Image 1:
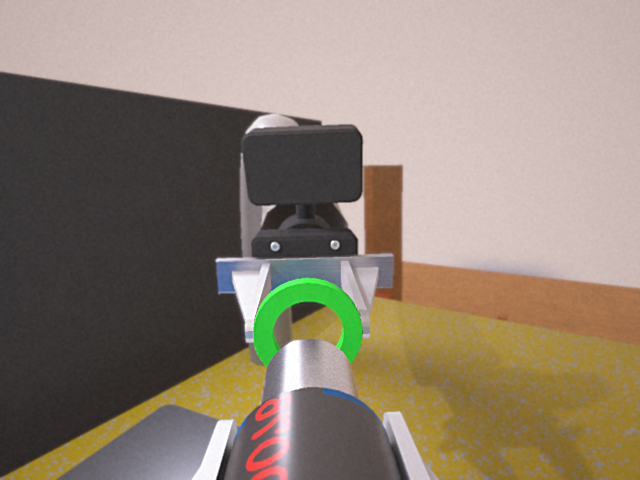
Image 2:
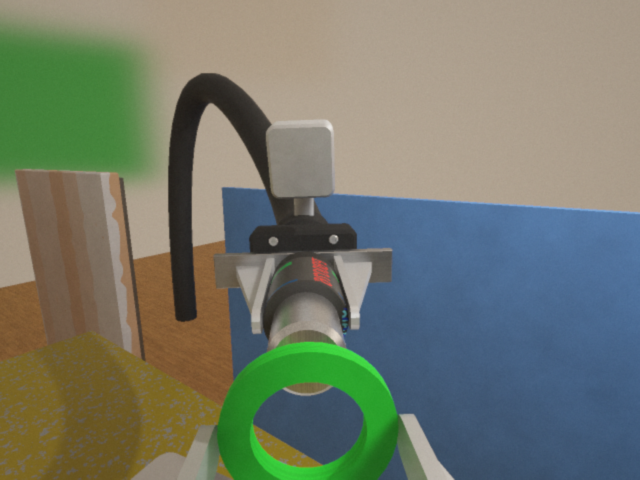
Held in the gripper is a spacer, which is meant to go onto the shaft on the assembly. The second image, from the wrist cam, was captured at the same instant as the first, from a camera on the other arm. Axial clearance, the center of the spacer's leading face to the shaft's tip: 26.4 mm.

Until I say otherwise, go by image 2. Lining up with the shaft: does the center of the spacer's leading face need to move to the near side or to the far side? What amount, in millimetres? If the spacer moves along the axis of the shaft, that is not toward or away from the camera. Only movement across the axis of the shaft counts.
0.0 mm
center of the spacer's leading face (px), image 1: (308, 334)
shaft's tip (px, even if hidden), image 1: (309, 375)
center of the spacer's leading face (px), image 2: (308, 420)
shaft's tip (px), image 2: (307, 362)
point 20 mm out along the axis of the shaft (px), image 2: (308, 403)
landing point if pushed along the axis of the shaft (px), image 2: (307, 362)
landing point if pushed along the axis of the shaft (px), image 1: (309, 375)
